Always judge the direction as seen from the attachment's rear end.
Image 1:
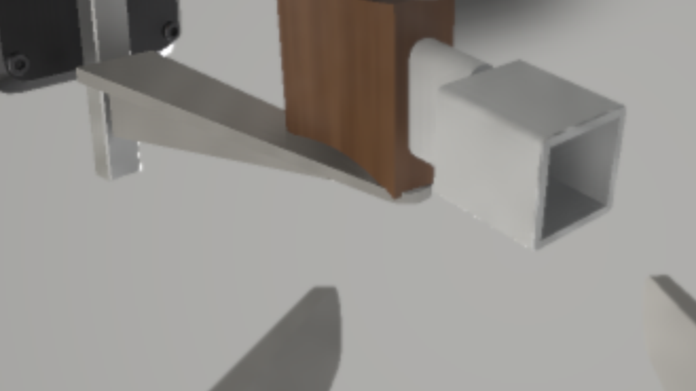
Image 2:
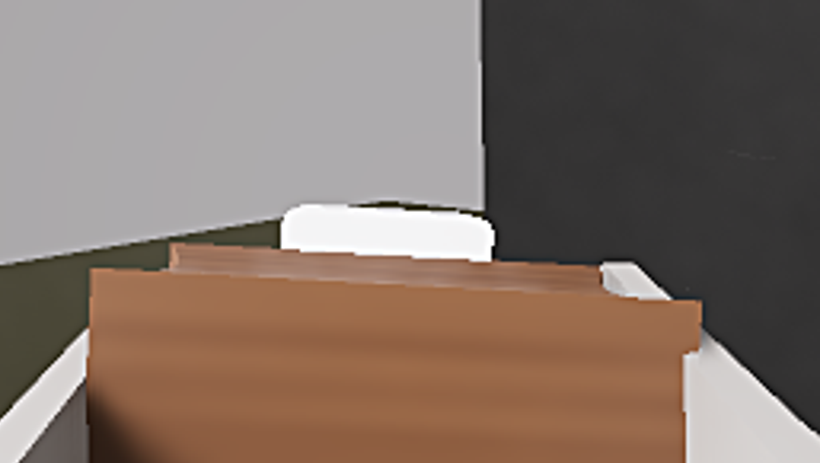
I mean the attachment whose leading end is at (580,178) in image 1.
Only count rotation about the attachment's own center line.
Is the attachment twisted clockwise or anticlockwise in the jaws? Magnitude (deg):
Clockwise, 5.1°
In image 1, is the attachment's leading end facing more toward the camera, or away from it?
Toward
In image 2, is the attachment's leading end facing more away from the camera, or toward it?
Away
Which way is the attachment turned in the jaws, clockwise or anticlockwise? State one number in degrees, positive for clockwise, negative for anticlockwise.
5.1
